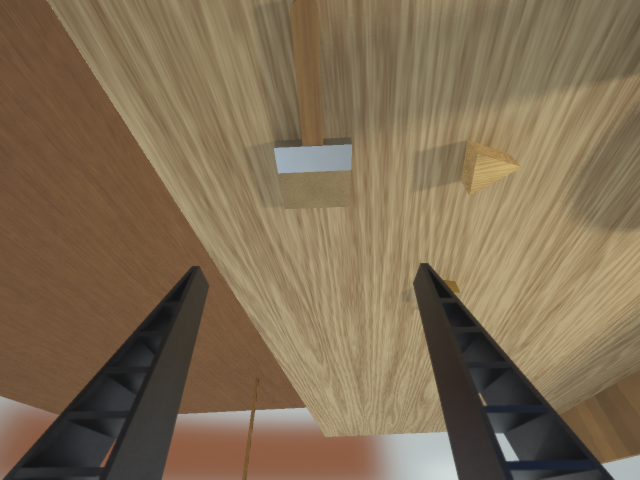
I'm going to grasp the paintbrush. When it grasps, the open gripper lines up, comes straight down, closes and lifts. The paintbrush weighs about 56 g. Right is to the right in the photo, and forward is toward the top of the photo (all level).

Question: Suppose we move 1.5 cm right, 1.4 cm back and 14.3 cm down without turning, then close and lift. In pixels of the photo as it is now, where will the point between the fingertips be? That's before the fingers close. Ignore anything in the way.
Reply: (330, 149)

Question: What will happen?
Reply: The fingers miss it, and close on air.
